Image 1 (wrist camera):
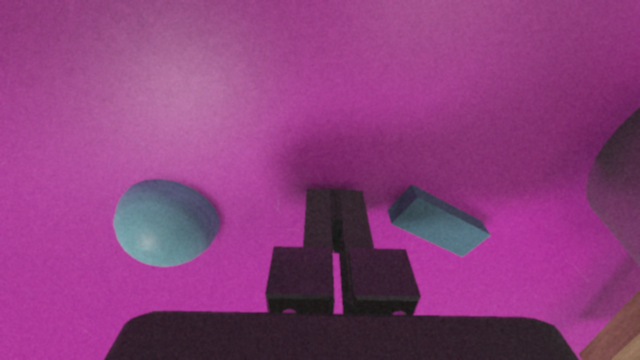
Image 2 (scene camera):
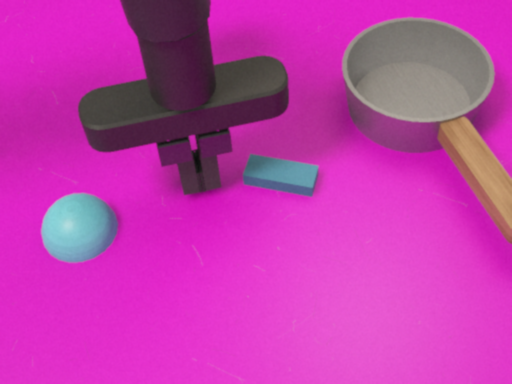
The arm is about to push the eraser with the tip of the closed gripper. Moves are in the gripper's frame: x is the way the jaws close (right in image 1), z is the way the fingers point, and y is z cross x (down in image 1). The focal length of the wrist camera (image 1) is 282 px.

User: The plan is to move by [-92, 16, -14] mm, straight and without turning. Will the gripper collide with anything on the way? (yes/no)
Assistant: yes
